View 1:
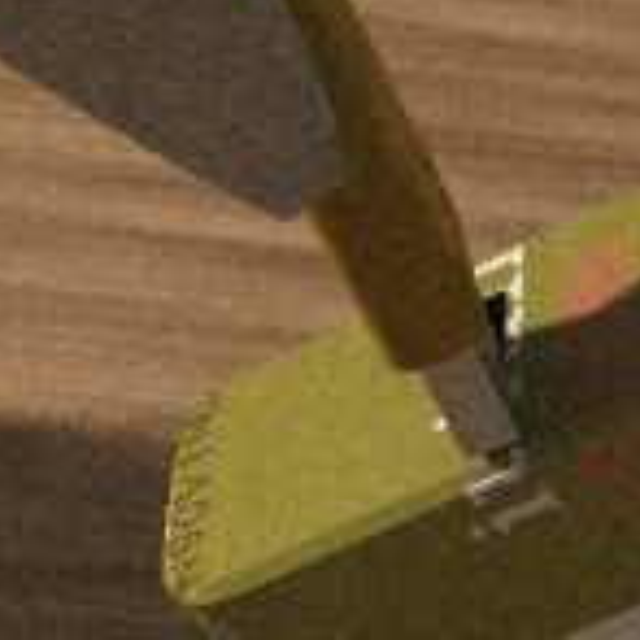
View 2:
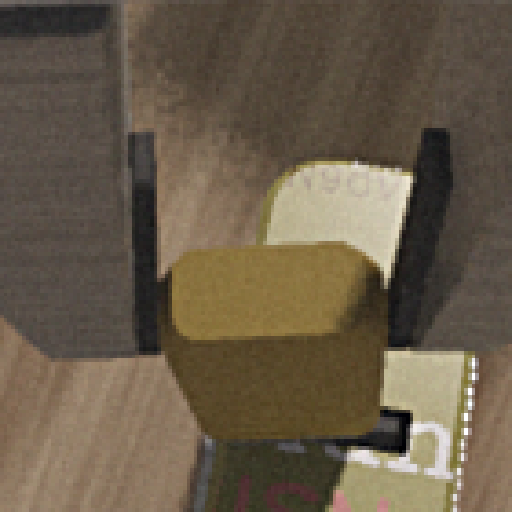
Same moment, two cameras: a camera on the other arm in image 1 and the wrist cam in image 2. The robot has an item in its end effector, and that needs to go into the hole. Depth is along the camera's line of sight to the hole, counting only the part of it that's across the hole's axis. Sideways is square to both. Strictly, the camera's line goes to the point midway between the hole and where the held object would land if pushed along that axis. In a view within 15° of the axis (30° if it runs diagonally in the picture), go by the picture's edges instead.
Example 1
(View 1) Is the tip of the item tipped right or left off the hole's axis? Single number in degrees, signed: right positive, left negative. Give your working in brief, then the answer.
Tip at (479, 394)
20 mm back along its center line: (385, 215)
If it were straight, that would be at (328, 226)
The difference has a component of 49.0 px right
At about 14.15 px/mm, that's 49.0 / 14.15 = 3.5 mm
Its tail end leans asin(3.5 / 20) = 10° that way, so its tip points left
Final answer: -10

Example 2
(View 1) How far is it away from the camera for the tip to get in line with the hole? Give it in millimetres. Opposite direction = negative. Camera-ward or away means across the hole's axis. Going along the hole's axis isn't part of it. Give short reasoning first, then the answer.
View 1: tip at (479, 394), hole at (478, 358)
View 2: tip at (292, 418), hole at (347, 423)
Let g be the gap along the axis, d the offset away from view 1's camera, and s the offset to the right in view 1
s ≈ -1.7 mm
In view 1 it looks -2.0 mm out along the axis: 0.81 g + 0.59 d = -2.0
In view 2 it looks -5.1 mm across the axis (right is positive): 0.85 d + 0.53 s = -5.1
Solving: g = 1.1 mm, d = -4.9 mm
Final answer: 4.9

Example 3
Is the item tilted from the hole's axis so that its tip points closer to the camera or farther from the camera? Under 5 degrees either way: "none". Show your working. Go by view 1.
If it were straight, the item would be seen about 54° from end-on
It's seen about 45° from end-on
Its tail end leans 54 - 45 = 9° closer to the camera, so its tip points farther from the camera
Final answer: Farther

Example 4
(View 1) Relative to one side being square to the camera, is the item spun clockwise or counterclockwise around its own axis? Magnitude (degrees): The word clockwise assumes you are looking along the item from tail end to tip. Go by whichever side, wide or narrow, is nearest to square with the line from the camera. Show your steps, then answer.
Across its tip, its midline runs from (451, 406) to (507, 383)
Square to the camera, that would run from (452, 409) to (506, 379)
So it's rolled about 9° clockwise
Final answer: Clockwise, 9 degrees

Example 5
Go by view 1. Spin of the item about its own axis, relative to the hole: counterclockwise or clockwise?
Counterclockwise

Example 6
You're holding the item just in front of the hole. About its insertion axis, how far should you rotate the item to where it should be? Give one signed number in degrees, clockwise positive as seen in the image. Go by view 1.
+12°

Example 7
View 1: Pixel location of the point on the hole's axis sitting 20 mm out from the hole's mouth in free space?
(330, 191)

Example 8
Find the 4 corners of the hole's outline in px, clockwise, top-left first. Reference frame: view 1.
(453, 312), (506, 287), (504, 405), (448, 430)

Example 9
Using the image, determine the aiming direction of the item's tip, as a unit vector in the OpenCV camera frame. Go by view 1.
[0.32, 0.76, 0.57]

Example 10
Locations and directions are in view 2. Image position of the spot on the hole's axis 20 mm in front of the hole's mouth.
(366, 334)

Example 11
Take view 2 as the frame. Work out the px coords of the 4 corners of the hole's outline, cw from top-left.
(287, 389), (414, 411), (407, 457), (279, 435)

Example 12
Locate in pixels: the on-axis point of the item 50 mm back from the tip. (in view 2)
(268, 291)

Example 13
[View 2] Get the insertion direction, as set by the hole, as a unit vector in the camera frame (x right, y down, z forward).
[-0.07, 0.28, 0.96]

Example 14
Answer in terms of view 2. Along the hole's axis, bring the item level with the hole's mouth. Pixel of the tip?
(292, 423)

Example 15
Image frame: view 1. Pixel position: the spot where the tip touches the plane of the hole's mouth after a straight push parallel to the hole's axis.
(487, 403)

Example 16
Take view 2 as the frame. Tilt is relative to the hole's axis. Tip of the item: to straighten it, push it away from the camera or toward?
Toward

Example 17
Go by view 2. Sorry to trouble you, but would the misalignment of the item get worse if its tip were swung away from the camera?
Yes
